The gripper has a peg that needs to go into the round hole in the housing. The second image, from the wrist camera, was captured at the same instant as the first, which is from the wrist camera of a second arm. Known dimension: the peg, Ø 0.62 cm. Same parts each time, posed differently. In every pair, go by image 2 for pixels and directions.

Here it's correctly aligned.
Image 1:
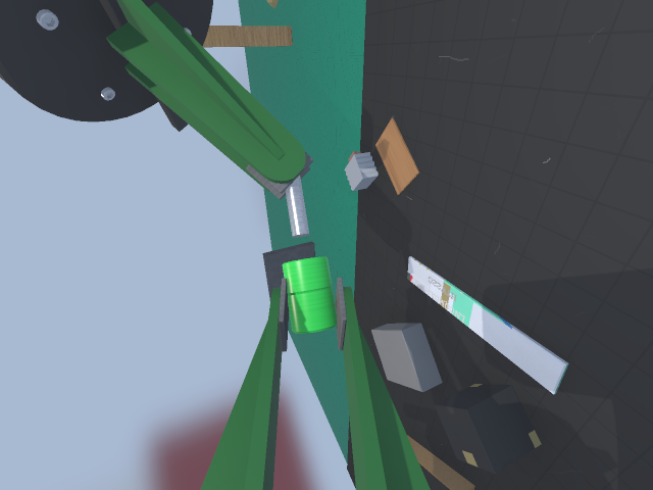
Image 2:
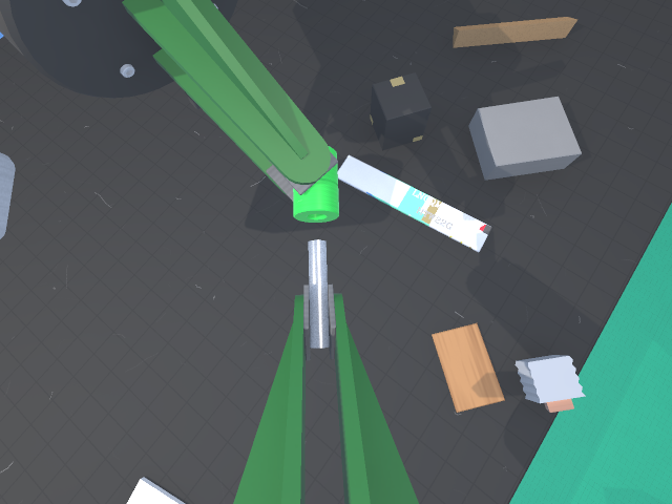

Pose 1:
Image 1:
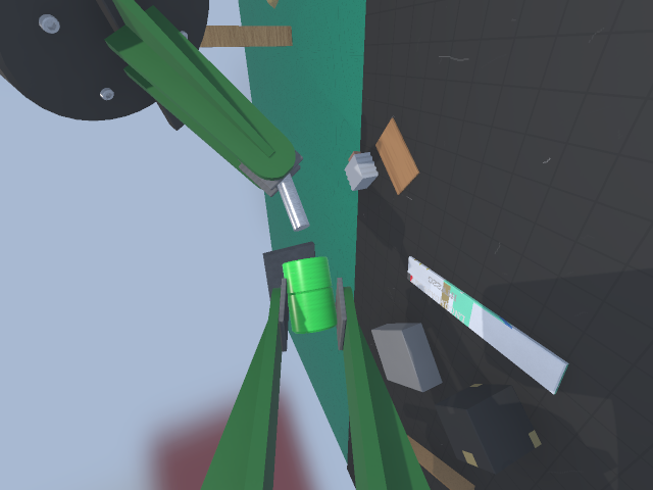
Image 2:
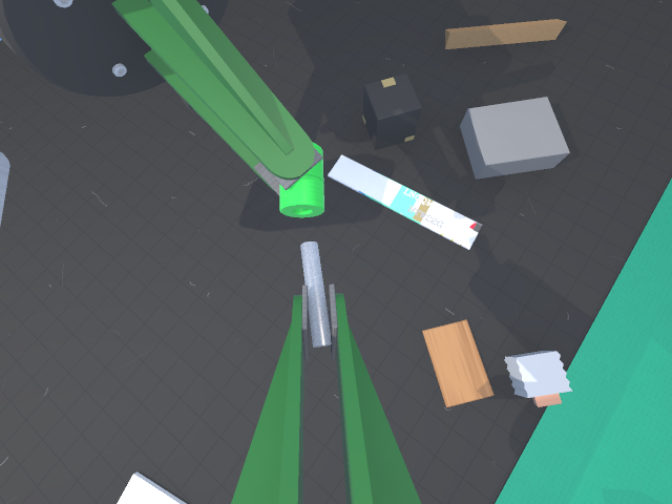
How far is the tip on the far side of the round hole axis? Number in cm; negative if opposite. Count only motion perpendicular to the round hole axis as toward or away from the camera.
+0.10

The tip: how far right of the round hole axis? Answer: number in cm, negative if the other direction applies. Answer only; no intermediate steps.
+0.22

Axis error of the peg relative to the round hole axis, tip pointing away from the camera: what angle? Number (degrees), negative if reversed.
+10.9

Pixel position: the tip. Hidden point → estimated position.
[309, 244]

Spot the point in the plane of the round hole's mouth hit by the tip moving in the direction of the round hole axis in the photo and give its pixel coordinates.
[308, 212]

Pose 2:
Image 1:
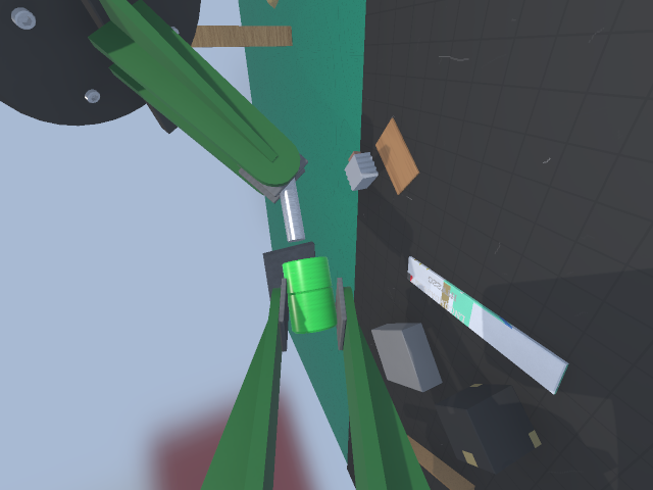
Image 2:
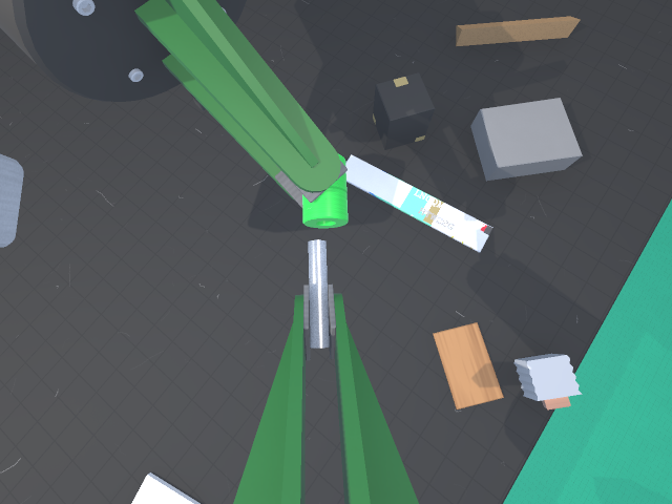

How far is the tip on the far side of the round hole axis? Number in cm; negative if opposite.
-0.23

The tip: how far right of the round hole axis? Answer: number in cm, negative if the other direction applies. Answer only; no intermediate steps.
-0.32

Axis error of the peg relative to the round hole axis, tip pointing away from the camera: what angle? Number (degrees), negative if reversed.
+0.9

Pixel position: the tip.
[317, 241]

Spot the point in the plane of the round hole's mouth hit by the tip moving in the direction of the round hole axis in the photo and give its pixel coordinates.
[316, 222]
